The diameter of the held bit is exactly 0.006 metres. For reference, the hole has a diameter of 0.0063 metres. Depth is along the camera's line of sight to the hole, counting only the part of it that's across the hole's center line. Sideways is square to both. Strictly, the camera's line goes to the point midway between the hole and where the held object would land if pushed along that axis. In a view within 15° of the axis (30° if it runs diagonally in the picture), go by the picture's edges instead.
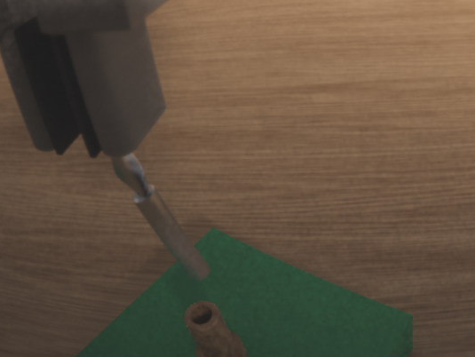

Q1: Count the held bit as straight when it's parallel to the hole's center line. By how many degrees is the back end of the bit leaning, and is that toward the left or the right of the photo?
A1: 11°, toward the left.
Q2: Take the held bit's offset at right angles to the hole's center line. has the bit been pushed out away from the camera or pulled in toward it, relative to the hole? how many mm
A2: pushed out away from the camera, 3 mm
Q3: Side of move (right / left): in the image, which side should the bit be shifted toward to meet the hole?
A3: Left
